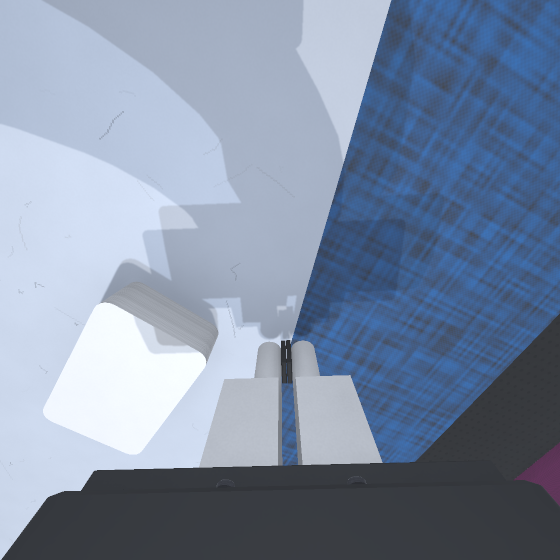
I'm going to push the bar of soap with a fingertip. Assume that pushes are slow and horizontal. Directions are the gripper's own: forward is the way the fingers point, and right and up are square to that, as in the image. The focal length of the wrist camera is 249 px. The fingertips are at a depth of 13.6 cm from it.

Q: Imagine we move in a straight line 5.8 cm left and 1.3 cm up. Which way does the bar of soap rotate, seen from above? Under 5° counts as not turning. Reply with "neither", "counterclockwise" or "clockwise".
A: counterclockwise
